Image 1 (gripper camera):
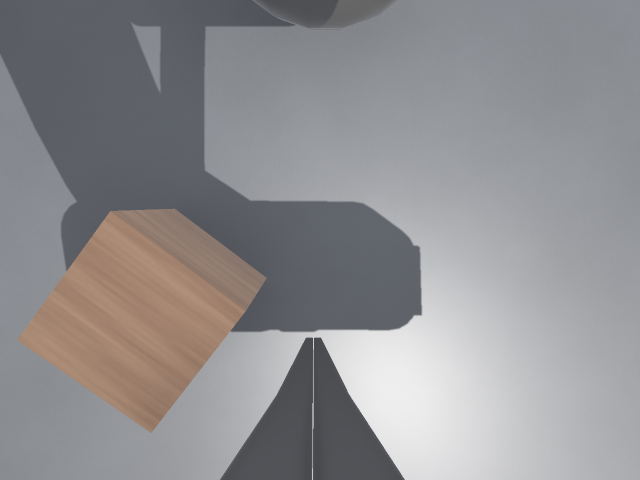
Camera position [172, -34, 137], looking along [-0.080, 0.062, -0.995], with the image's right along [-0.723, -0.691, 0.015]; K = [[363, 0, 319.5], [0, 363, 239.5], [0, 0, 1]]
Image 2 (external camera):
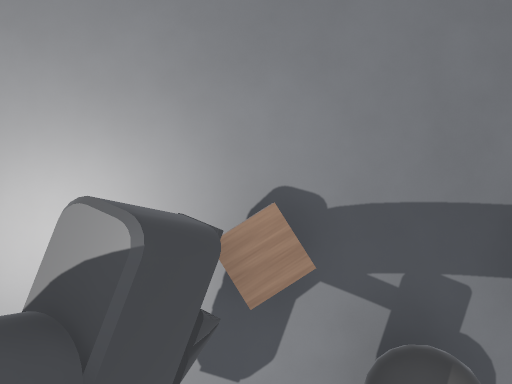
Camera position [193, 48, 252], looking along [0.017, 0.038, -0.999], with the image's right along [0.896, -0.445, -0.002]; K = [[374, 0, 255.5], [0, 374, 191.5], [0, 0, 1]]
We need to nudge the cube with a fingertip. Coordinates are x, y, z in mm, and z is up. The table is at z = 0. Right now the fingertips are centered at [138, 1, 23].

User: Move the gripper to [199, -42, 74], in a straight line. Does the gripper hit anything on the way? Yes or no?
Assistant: No

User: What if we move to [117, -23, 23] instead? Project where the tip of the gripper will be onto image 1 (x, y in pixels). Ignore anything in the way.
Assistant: [411, 343]

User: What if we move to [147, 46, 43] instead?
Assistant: [179, 477]
